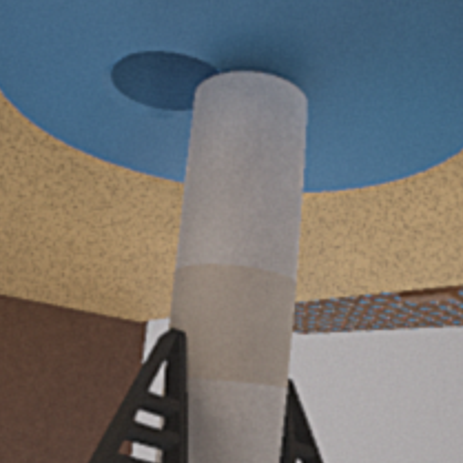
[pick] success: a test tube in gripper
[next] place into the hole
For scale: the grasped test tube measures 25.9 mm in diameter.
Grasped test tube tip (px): [251, 97]
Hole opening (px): [167, 88]
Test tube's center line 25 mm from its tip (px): [243, 195]
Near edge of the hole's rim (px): [167, 56]
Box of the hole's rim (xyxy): [109, 56, 224, 116]
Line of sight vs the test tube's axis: 60°
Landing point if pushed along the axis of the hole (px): [253, 79]
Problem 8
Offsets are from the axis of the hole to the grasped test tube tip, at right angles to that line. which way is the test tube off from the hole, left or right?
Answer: right
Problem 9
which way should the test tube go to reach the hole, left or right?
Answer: left
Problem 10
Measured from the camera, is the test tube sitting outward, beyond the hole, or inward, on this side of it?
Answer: Inward
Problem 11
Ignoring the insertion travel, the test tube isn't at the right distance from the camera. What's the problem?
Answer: It's too close to the camera.
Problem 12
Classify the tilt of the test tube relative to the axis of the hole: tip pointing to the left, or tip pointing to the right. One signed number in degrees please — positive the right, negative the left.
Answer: -1
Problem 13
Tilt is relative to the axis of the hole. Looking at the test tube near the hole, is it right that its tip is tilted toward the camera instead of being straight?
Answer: Yes
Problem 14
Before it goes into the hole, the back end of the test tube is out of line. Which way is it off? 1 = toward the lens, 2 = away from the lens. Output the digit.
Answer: 2
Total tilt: 2°
